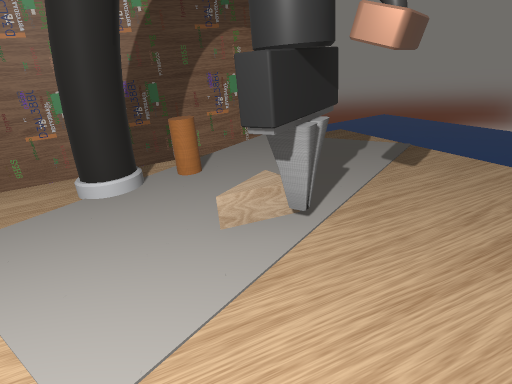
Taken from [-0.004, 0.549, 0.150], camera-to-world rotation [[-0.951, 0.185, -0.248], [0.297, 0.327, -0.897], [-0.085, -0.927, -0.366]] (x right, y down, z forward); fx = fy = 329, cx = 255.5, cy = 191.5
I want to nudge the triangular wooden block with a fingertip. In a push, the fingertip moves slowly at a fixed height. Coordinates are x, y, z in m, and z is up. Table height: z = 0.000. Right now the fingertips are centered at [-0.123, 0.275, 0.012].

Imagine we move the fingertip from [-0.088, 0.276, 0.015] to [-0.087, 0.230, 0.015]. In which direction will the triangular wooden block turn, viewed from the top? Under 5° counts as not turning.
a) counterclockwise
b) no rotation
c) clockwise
c
